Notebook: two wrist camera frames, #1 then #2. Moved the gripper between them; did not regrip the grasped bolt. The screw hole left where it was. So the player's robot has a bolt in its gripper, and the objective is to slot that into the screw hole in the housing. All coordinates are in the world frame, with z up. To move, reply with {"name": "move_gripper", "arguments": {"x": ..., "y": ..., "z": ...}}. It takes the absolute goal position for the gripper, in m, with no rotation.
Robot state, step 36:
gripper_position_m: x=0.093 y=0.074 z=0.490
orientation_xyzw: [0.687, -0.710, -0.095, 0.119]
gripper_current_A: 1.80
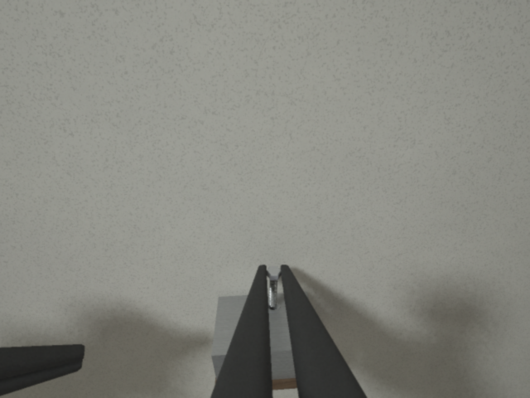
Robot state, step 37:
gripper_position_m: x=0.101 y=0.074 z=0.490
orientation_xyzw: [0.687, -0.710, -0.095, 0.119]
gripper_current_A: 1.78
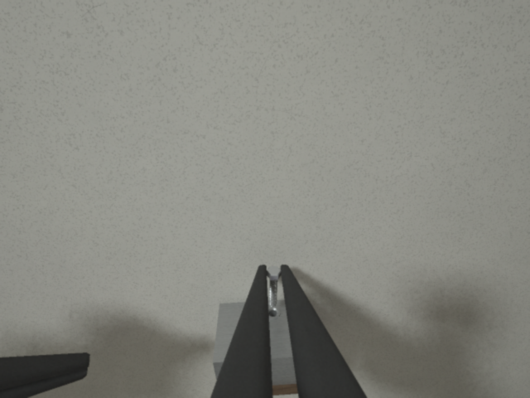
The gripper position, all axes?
x=0.101 y=0.074 z=0.490
